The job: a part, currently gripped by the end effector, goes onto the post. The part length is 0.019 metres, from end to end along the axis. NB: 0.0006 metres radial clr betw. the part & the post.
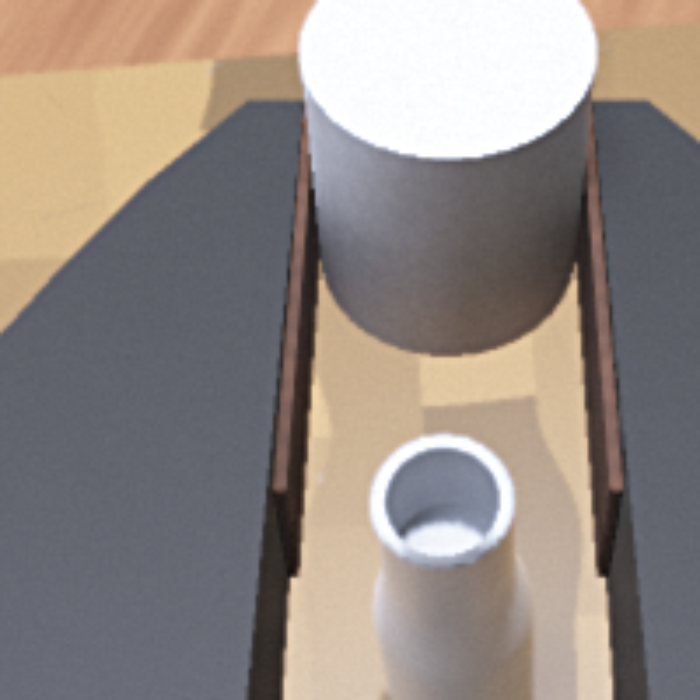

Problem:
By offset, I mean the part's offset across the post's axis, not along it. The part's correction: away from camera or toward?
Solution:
Away from the camera.
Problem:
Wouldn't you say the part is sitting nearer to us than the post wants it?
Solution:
Yes
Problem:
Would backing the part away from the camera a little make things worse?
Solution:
No
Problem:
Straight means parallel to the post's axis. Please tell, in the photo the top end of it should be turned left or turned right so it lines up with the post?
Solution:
left
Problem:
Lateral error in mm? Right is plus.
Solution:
2.1 mm
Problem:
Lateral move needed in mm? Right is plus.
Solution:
-2.1 mm
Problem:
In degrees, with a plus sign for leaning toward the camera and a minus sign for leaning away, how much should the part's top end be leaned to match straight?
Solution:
+4°
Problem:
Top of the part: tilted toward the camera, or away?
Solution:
Away
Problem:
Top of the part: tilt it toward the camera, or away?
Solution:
Toward
